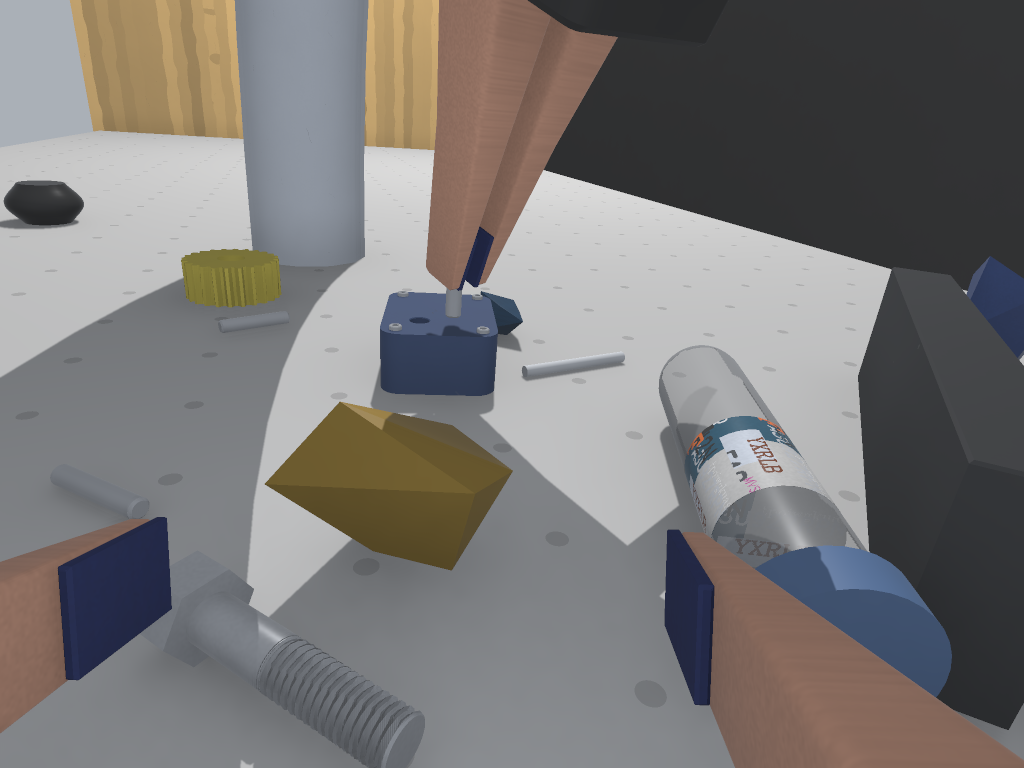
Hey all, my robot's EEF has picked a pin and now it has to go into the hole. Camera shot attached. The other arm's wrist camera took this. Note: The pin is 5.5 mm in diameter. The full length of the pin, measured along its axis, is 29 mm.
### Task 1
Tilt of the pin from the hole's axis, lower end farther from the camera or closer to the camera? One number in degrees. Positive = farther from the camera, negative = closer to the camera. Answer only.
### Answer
-4

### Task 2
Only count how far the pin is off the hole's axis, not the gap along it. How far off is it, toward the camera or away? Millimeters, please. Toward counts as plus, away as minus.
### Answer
+5 mm

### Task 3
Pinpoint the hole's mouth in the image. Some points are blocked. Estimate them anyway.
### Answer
x=419, y=320

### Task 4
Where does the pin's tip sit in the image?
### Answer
x=453, y=316

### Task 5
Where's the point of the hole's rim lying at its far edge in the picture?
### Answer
x=419, y=317

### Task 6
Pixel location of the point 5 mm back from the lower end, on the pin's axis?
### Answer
x=453, y=303

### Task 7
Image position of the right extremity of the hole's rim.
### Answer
x=429, y=320

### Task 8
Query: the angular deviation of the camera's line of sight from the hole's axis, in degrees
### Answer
72°

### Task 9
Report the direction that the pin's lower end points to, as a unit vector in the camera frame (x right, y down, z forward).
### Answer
[-0.07, 0.94, 0.33]

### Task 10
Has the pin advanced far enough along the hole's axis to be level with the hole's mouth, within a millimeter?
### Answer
No

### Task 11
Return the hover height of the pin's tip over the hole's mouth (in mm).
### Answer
3 mm

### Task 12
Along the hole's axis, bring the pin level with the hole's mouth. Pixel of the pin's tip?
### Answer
x=452, y=325
